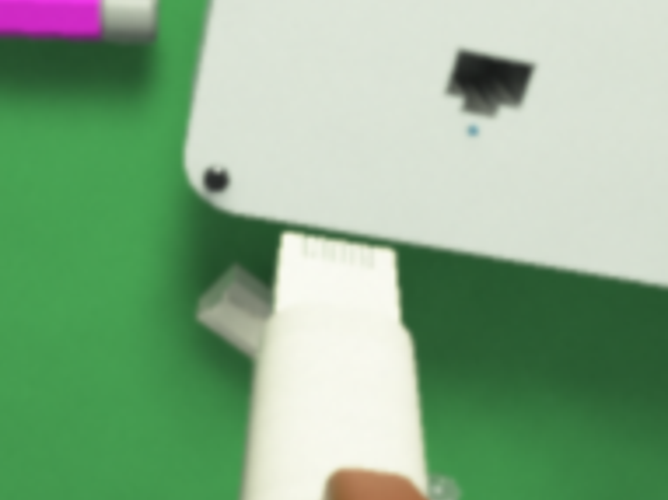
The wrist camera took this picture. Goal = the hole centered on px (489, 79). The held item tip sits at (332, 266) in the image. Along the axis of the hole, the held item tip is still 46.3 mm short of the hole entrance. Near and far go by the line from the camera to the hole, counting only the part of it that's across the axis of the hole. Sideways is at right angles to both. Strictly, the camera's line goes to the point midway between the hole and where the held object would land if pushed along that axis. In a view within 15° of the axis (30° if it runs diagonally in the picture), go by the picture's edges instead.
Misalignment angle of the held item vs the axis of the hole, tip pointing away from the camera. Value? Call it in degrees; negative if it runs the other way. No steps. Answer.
-1
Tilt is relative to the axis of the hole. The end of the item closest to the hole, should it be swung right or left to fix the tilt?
It should be swung left.
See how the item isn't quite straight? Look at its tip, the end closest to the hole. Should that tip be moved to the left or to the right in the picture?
Left
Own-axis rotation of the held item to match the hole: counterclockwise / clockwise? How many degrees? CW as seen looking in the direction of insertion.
3° clockwise
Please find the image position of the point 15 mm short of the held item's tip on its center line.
(331, 360)
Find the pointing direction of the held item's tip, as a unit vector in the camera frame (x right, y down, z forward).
[0.05, -0.52, 0.86]
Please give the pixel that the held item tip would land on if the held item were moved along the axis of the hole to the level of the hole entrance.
(301, 107)
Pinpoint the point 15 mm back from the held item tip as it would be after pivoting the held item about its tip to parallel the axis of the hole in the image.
(349, 351)
